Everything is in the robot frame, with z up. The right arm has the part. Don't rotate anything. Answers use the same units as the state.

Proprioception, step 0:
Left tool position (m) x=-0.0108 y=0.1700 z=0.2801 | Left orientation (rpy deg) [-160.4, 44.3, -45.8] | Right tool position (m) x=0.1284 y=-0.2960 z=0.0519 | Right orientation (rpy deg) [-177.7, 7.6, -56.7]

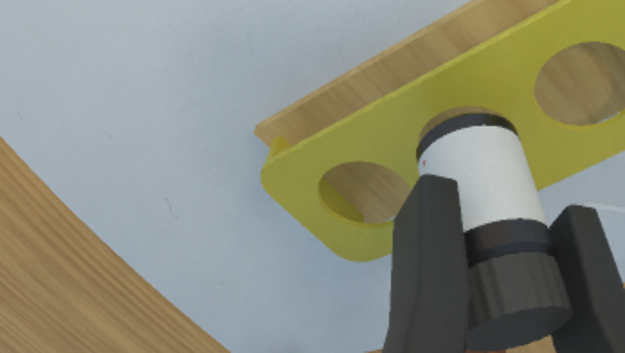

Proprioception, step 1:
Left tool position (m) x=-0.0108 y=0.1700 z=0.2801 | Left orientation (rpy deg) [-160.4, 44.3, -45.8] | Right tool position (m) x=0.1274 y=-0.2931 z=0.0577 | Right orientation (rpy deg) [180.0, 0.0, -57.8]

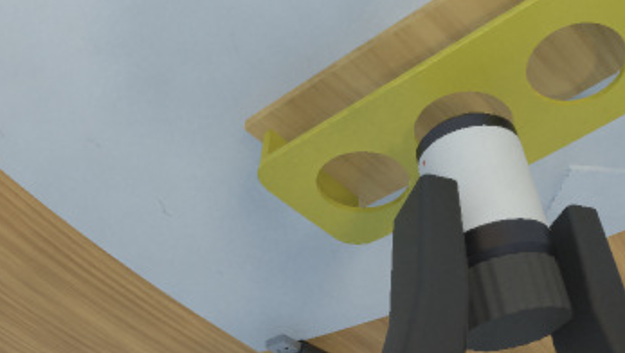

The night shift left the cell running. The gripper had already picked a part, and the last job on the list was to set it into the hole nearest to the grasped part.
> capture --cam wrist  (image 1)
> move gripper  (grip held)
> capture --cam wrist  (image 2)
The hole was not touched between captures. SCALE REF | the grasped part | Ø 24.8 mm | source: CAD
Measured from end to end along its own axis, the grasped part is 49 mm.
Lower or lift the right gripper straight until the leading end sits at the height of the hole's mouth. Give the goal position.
x=0.1274 y=-0.2931 z=0.0448
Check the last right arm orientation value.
[180.0, 0.0, -57.8]
